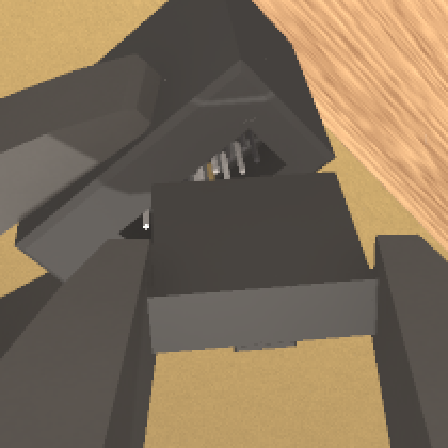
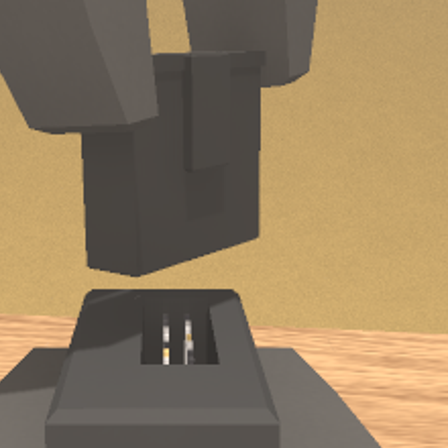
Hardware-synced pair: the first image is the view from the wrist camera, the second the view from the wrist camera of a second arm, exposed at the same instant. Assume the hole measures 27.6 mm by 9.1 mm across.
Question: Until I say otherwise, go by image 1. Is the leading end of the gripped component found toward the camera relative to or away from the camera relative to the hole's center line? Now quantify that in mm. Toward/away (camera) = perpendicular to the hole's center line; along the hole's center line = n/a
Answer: toward, 4.0 mm

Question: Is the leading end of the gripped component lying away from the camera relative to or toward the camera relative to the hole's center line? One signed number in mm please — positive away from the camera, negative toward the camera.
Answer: -4.0

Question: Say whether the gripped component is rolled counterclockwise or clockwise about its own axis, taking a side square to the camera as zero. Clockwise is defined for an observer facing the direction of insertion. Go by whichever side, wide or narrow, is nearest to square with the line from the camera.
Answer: clockwise

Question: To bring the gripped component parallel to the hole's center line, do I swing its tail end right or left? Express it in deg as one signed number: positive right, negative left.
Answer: +1

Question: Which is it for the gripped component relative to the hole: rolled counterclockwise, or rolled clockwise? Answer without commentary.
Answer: clockwise

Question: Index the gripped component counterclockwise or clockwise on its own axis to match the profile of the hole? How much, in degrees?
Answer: counterclockwise, 39 degrees
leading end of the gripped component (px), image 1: (244, 200)
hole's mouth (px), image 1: (201, 199)
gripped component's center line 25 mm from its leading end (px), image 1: (264, 310)
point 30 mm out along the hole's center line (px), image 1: (218, 326)
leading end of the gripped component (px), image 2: (178, 252)
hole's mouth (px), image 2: (177, 327)
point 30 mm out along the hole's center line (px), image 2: (178, 91)
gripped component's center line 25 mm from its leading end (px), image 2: (175, 63)
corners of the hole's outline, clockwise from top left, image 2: (144, 298), (207, 298), (219, 364), (140, 364)
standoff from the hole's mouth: 8.2 mm
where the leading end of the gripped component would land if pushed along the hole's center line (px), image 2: (178, 310)
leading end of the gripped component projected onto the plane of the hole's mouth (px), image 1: (238, 171)

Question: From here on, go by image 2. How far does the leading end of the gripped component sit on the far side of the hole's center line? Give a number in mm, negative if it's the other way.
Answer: +7.6
